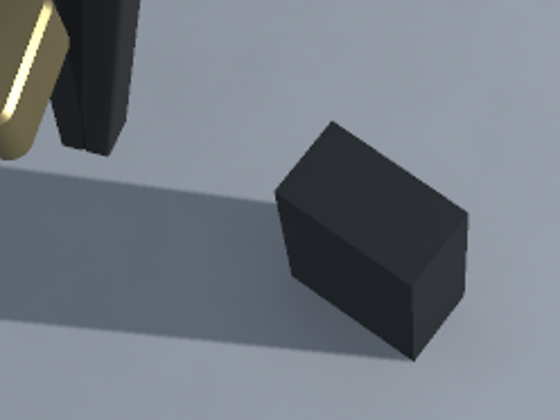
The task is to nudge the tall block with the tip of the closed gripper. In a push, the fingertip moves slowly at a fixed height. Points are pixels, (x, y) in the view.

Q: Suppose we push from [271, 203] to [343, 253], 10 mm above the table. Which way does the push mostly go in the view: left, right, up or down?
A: right

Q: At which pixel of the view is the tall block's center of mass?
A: [374, 246]

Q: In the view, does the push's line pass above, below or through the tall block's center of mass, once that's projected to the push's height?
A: Through it

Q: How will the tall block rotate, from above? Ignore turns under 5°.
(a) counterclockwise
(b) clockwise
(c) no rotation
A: c
